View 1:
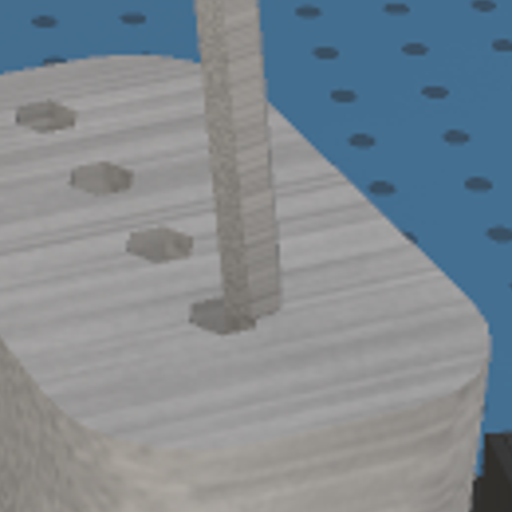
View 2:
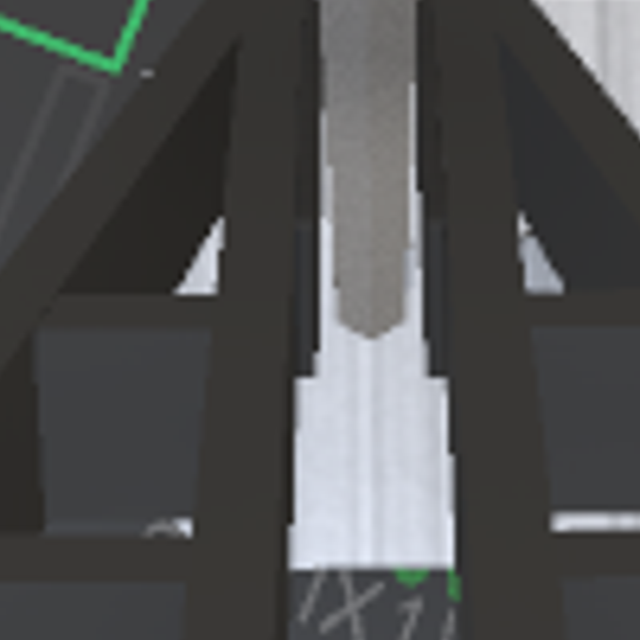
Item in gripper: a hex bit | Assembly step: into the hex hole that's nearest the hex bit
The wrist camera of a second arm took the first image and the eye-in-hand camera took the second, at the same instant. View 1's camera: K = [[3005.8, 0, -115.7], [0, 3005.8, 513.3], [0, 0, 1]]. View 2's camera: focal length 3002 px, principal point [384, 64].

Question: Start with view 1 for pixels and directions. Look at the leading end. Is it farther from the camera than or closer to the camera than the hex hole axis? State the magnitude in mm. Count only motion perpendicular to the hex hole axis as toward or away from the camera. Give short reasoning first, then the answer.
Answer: Leading end at [254, 304], hex hole at [223, 315]
Gap along the axis ≈ 0.4 mm
Pushed straight in, it lands at [253, 309]
Its miss has a component of 7.6 px farther from the camera
Scale that way ≈ 7.6 px/mm
Offset = 7.6 / 7.6 = 1.0 mm
Answer: farther, 1.0 mm
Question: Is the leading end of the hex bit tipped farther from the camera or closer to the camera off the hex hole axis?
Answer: farther
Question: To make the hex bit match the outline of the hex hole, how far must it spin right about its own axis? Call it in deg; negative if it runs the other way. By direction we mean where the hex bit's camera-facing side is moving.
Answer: 0
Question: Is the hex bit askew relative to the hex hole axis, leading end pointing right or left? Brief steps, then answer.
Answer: Leading end at [254, 304]
20 mm back along its center line: [231, 55]
If it were straight, that would be at [274, 47]
The difference has a component of 42.1 px left
At about 15.26 px/mm, that's 42.1 / 15.26 = 2.8 mm
Its rear end leans asin(2.8 / 20) = 8° that way, so its leading end points right
Answer: right
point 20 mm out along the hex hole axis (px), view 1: [241, 58]
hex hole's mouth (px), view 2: [372, 264]
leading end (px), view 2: [370, 303]
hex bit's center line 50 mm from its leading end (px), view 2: [368, 20]
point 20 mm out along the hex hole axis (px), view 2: [364, 224]
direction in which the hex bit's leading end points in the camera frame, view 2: [0.00, 0.31, 0.95]
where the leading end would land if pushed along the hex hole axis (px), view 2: [371, 304]
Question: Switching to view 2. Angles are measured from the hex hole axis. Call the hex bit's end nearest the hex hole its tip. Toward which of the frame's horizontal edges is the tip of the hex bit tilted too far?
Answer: Toward the bottom edge
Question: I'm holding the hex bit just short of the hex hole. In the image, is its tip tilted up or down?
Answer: Down
